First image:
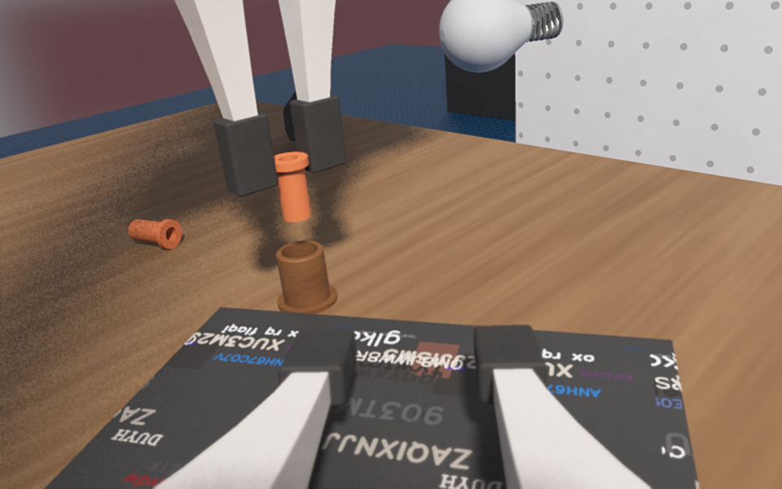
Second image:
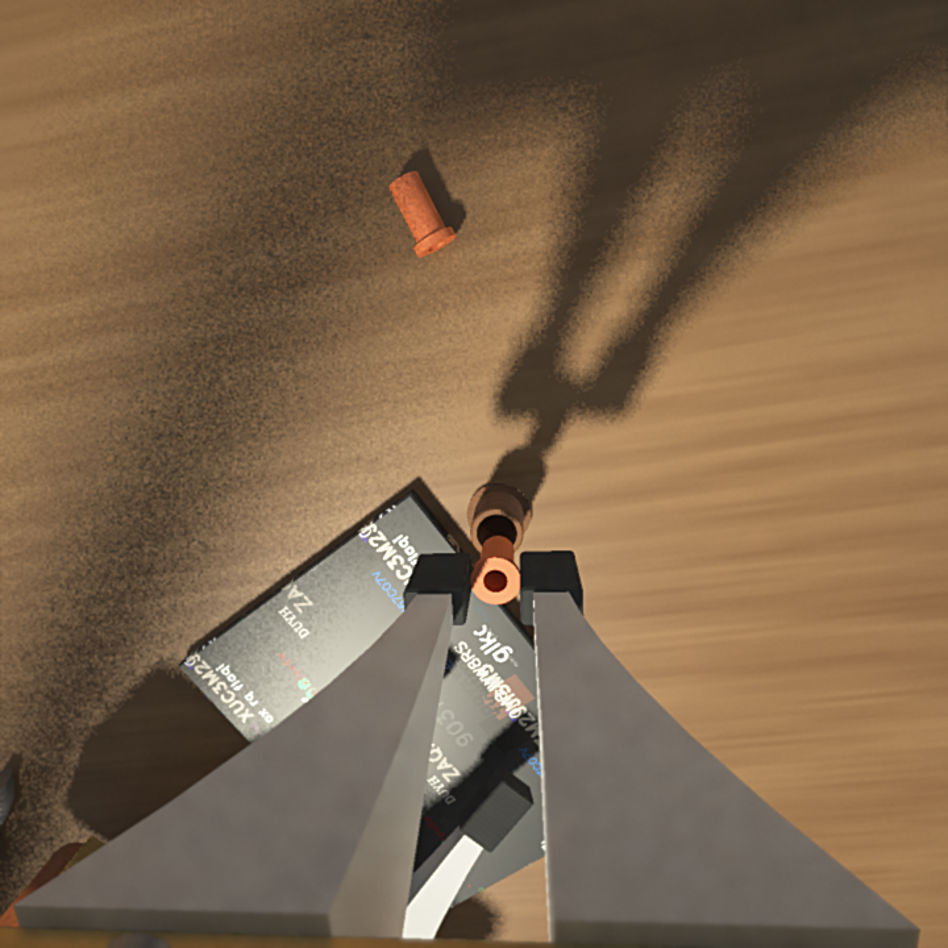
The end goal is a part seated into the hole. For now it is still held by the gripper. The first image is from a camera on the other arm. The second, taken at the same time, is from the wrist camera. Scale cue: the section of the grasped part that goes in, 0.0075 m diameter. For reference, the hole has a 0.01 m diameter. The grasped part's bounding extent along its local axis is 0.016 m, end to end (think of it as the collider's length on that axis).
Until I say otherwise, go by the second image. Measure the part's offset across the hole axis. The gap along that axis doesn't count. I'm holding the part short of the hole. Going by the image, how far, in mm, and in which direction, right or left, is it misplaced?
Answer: 0.7 mm, right
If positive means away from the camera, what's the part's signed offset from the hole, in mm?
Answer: +0.6 mm
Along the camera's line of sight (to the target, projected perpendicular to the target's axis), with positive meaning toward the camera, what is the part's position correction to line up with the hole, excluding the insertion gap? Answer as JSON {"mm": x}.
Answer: {"mm": 0.6}
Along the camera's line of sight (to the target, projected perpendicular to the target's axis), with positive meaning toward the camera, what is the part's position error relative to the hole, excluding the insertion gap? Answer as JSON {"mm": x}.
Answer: {"mm": -0.6}
